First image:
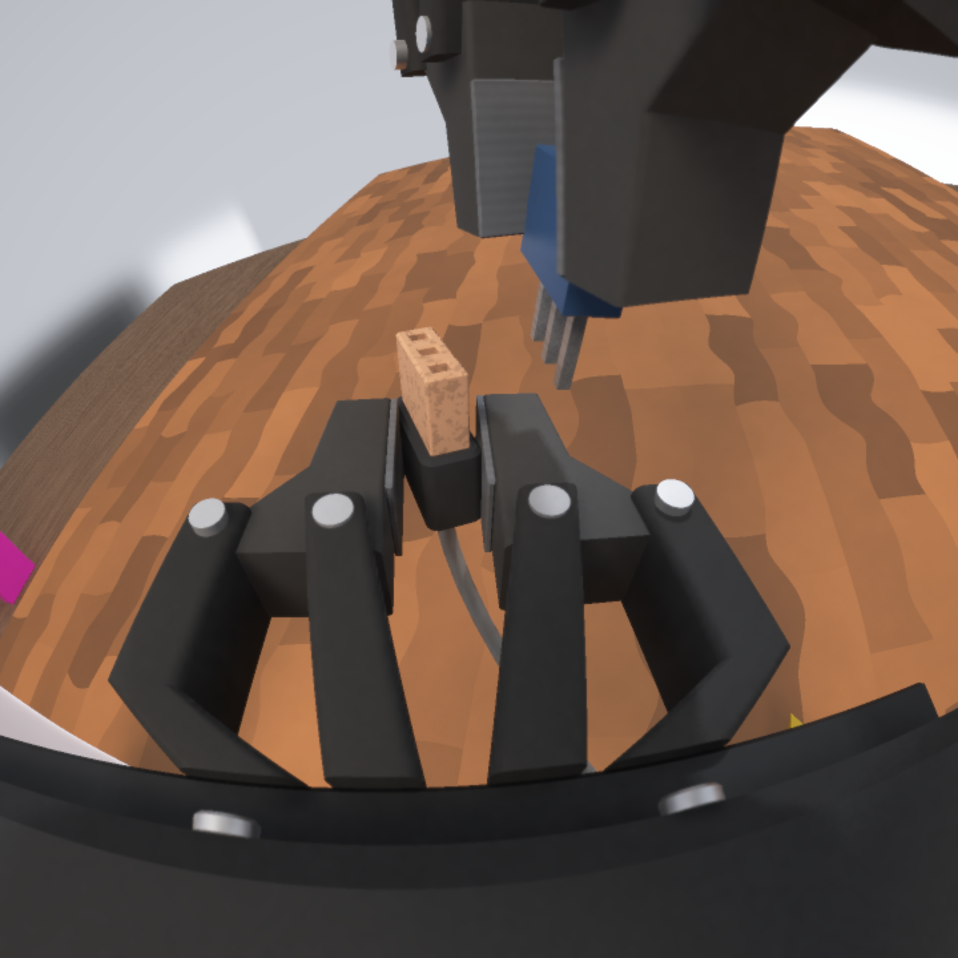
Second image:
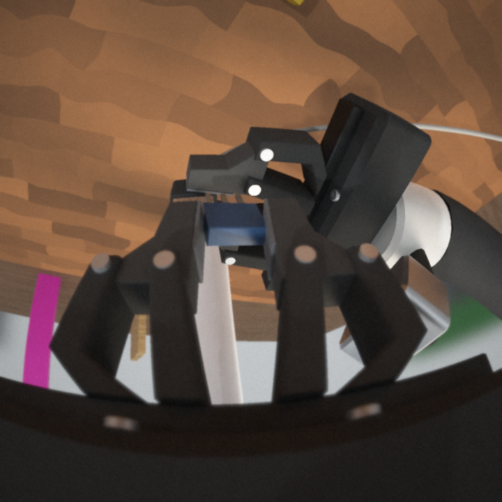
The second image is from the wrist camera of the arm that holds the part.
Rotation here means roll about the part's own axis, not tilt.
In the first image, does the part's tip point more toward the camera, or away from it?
Away
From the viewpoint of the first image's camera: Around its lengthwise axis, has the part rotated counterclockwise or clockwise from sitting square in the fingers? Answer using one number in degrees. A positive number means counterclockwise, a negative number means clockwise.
-10
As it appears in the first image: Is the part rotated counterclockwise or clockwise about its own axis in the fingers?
Clockwise
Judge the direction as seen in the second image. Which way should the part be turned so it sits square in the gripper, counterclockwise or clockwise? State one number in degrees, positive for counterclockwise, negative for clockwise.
10
